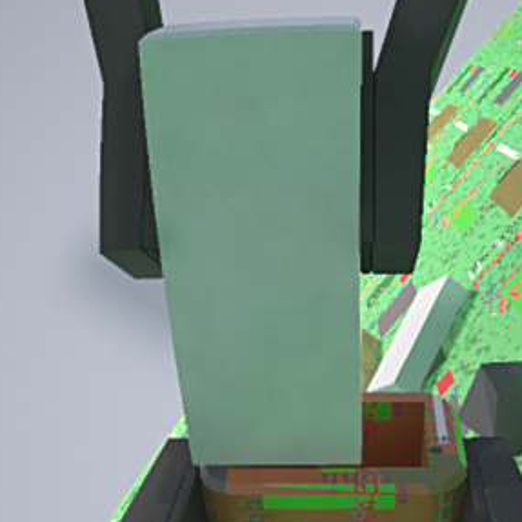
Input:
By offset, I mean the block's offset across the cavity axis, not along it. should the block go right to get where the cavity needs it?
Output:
yes
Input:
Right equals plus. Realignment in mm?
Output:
10 mm
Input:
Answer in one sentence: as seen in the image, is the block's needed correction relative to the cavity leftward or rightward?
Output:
Its needed correction is rightward.
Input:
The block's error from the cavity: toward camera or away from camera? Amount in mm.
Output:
Toward camera, 2 mm.
